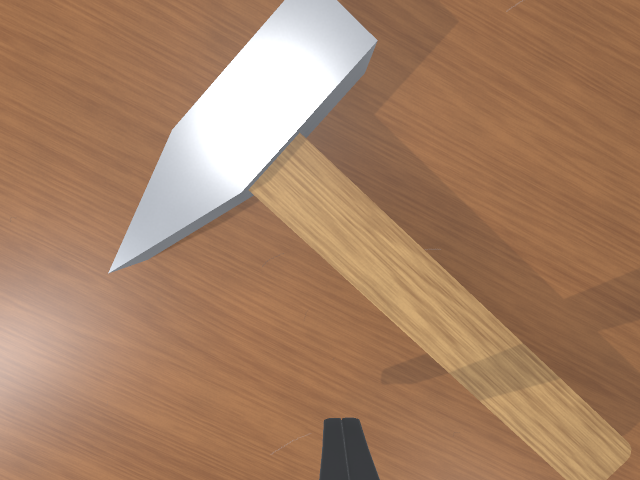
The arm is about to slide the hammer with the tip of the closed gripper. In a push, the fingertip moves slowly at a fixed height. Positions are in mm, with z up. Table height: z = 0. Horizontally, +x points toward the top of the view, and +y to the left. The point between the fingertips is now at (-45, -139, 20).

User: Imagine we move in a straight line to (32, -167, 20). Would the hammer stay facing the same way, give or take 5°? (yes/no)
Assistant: no
